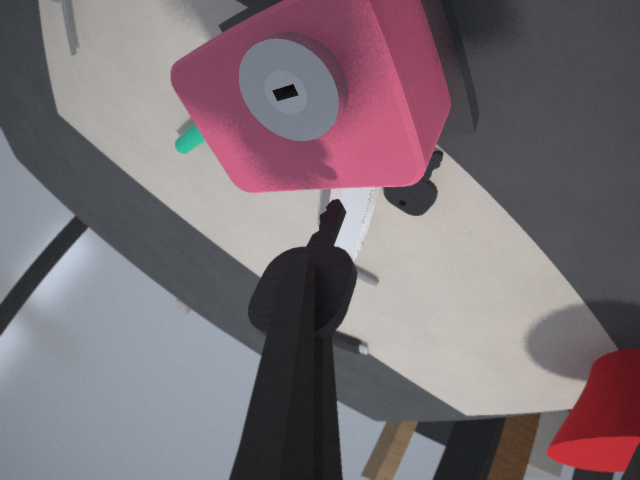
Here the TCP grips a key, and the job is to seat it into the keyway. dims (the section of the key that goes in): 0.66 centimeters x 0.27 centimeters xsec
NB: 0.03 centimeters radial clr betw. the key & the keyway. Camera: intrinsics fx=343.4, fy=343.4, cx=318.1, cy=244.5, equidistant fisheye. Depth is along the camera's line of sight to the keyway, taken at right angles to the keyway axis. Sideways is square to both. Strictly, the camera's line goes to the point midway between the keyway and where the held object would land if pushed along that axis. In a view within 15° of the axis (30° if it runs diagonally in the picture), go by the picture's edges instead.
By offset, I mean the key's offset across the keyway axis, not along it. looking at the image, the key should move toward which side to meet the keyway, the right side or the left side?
the left side

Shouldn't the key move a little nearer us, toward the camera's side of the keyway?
Yes

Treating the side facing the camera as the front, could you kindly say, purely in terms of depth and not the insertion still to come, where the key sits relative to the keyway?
Behind it

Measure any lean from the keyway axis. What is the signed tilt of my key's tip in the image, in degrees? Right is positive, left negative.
-7.4°

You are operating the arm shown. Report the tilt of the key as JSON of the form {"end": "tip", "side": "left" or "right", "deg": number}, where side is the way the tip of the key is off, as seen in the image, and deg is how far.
{"end": "tip", "side": "left", "deg": 7.4}

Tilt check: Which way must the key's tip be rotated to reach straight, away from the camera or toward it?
The tip must be rotated 4.8° toward the camera.

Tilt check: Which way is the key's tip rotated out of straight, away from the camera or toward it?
The tip is rotated 4.8° away from the camera.

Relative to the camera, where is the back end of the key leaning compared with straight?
Toward the camera
